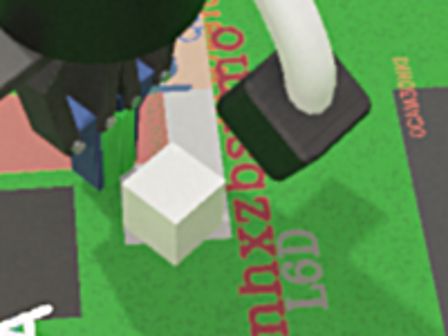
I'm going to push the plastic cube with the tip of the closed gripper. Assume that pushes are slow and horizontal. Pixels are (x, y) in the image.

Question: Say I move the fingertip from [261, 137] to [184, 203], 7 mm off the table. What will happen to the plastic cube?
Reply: It slides along with almost no turn.
